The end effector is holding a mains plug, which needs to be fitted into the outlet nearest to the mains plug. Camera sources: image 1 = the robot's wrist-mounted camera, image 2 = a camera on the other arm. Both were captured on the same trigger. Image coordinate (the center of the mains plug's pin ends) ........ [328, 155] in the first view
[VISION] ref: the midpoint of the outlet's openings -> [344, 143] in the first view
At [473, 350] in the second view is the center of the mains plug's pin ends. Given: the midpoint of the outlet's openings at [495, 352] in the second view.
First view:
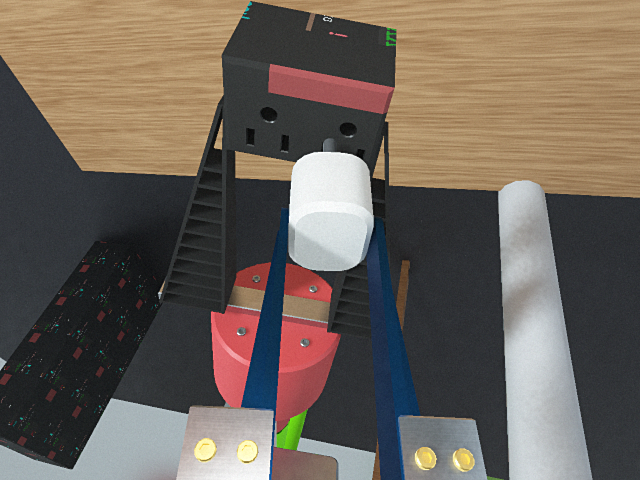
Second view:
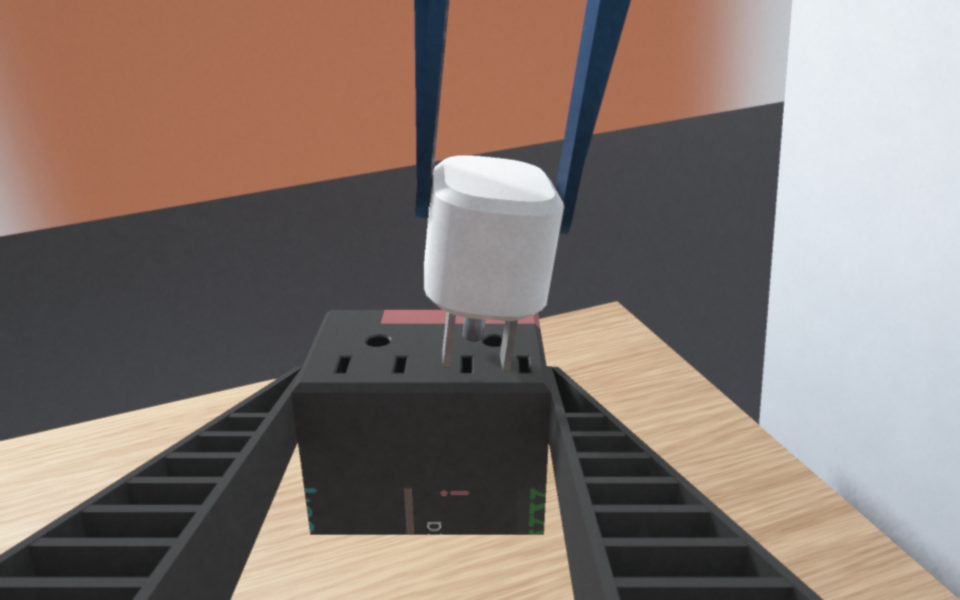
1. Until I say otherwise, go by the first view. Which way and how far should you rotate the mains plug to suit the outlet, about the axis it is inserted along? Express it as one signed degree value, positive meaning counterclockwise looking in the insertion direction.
-4°
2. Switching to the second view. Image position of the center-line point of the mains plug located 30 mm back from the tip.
[491, 222]
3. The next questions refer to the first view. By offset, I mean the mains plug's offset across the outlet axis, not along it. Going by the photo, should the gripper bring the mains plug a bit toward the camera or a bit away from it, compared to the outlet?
A bit toward the camera, 4.1 mm.
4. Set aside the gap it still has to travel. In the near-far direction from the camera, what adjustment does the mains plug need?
Move it nearer the camera.
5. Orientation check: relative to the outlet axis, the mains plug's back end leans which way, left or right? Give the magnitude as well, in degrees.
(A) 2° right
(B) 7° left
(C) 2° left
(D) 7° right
D
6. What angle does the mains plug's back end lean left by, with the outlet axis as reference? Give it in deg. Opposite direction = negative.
-7
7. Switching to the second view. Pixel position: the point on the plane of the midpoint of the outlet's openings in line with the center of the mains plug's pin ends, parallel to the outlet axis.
[474, 362]
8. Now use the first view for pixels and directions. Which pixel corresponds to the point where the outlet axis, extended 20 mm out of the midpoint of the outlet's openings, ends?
[339, 182]
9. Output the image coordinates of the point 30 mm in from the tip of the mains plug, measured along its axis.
[329, 219]
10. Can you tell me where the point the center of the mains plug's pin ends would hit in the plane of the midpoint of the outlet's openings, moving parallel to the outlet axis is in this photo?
[329, 150]
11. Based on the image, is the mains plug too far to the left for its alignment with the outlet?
Yes
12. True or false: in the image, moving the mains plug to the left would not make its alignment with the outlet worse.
False
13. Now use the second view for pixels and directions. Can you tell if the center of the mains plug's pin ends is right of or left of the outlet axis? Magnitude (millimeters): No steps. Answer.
Left, 4.8 mm
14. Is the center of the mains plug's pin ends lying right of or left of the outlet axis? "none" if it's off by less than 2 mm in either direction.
Left
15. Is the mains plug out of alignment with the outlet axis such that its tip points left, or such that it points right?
Left
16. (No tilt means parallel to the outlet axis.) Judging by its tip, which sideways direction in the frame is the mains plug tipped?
Left
